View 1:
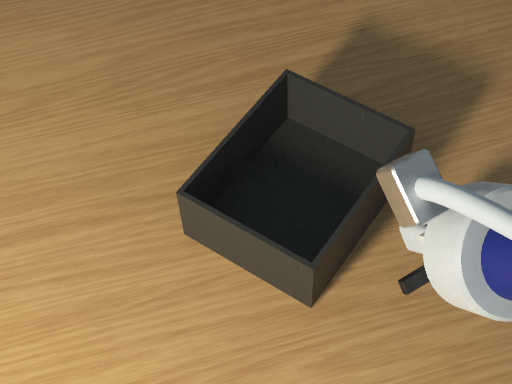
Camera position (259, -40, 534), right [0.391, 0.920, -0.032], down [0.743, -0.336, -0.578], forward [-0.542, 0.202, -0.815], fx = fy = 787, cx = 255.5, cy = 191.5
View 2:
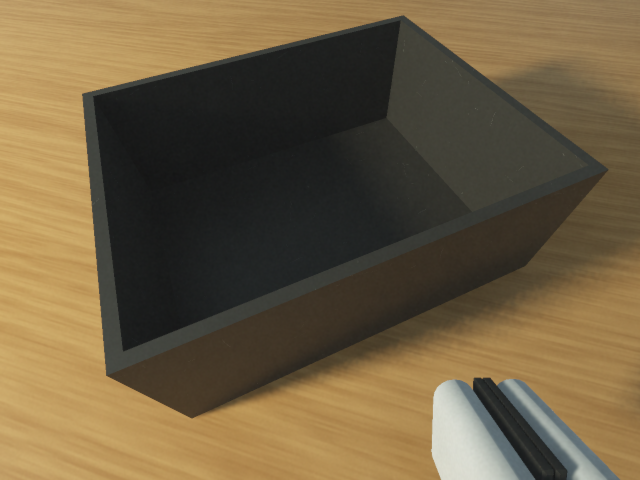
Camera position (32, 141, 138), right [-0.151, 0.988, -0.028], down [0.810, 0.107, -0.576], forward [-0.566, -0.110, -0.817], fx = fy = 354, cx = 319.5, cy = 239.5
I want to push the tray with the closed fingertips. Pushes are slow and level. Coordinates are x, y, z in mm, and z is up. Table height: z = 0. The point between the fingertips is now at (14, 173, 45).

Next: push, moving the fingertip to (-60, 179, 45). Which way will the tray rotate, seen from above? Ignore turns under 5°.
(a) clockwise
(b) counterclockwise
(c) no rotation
b

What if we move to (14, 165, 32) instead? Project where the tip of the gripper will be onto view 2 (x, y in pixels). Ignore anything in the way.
(431, 423)

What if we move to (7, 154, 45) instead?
(399, 377)

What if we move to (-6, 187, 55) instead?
(546, 330)
